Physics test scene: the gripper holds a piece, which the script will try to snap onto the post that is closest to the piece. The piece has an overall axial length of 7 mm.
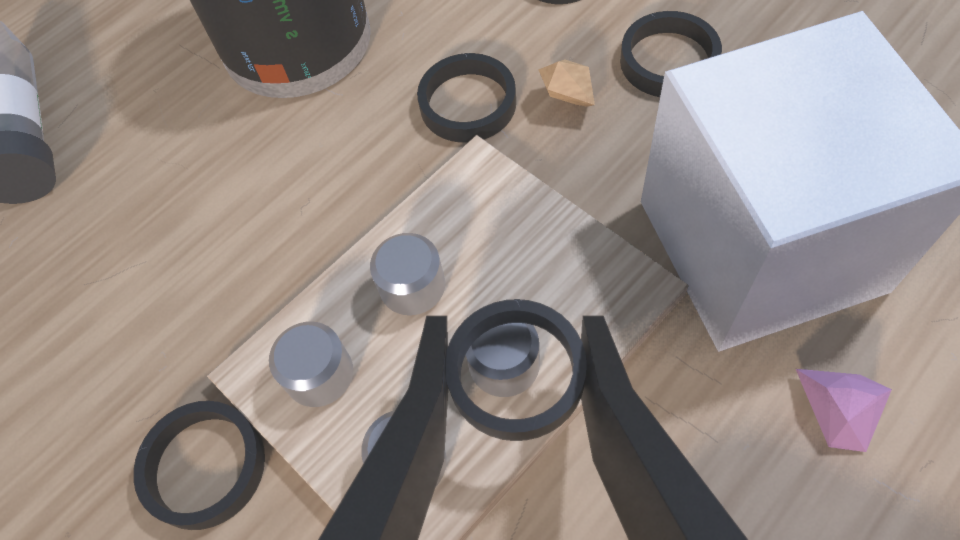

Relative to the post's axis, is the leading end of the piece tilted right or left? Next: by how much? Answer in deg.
0 deg

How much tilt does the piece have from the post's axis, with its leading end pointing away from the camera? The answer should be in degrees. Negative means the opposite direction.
0

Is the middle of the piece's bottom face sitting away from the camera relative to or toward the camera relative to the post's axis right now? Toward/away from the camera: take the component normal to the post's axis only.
toward
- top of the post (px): (501, 341)
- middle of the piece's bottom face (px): (516, 373)
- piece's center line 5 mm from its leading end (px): (515, 366)
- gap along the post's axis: 4.3 mm
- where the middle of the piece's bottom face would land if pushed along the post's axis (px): (516, 380)
